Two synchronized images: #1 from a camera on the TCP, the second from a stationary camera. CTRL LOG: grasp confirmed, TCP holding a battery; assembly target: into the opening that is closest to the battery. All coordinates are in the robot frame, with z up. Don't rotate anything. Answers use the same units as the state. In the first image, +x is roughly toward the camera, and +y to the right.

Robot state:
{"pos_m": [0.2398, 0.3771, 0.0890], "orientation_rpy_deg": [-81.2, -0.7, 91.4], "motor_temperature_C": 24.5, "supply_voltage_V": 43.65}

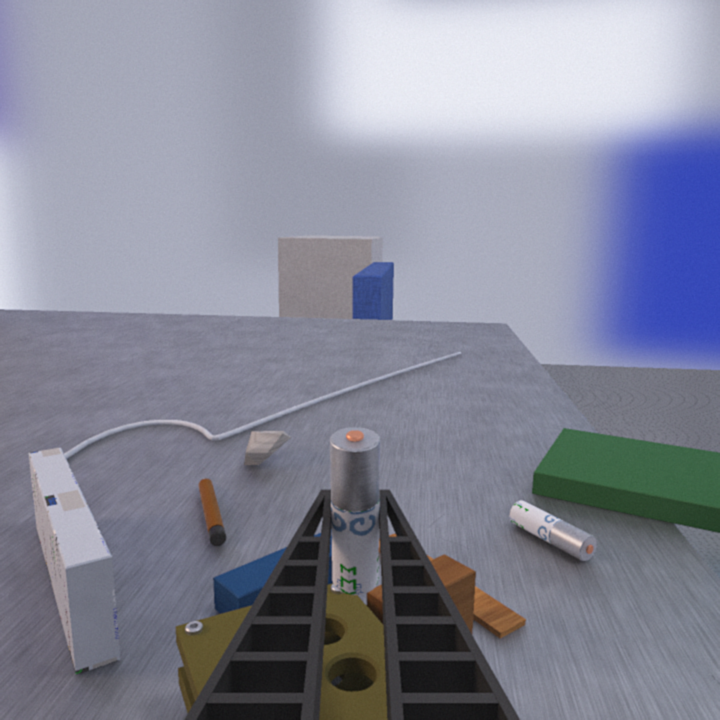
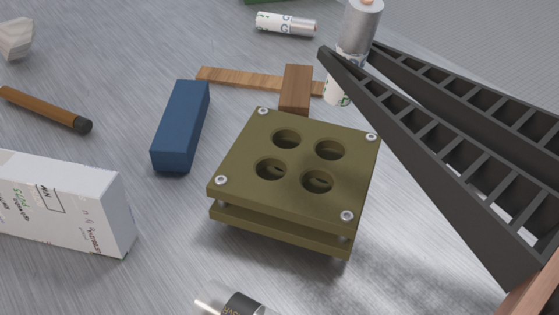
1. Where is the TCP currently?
[0.2398, 0.3771, 0.0890]

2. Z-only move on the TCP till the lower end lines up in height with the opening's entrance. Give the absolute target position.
[0.2398, 0.3771, 0.0566]
